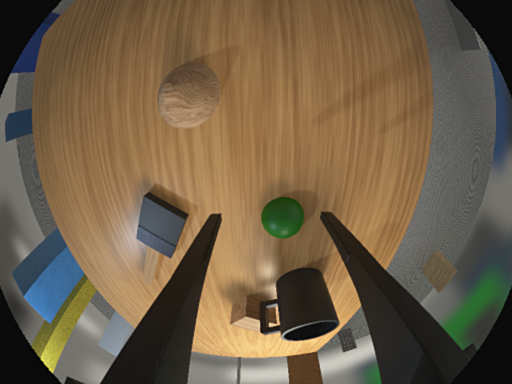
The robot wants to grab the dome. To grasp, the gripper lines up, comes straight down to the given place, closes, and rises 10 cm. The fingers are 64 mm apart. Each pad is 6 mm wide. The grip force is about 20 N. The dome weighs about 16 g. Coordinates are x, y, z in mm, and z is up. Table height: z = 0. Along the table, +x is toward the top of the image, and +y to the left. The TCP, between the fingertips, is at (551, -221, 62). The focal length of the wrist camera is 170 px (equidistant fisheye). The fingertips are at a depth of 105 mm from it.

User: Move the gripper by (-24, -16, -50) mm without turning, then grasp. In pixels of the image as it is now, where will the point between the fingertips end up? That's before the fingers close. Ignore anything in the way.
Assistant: (283, 210)

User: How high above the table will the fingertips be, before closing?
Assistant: 12 mm

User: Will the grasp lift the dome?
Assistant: No

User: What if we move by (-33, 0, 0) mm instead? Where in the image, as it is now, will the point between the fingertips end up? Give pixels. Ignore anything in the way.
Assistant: (269, 254)

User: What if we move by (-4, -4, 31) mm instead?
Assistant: (284, 255)

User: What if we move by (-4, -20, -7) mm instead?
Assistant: (300, 216)

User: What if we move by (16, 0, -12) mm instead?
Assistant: (271, 185)

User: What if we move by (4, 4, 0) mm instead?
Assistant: (265, 210)

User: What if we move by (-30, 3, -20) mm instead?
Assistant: (264, 234)

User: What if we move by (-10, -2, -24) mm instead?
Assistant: (271, 211)
